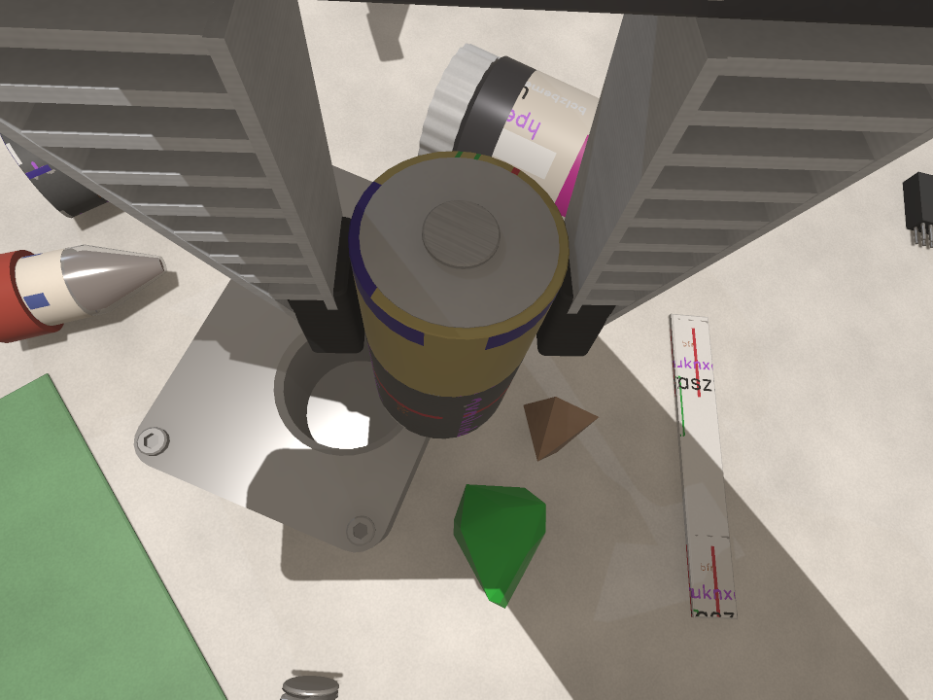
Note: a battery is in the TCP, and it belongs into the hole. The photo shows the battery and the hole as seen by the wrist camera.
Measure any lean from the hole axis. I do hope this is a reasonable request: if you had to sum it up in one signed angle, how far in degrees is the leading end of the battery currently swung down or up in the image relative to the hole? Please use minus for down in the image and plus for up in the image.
-4°
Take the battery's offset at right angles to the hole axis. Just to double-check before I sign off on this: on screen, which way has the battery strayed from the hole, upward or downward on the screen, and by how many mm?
Upward, 0.8 mm
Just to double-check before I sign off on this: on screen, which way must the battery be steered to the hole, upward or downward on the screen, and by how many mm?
Downward, 0.8 mm
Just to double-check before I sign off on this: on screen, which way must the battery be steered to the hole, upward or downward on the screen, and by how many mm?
Downward, 0.8 mm
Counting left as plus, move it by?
24.0 mm
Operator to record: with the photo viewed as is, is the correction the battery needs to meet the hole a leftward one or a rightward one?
Leftward
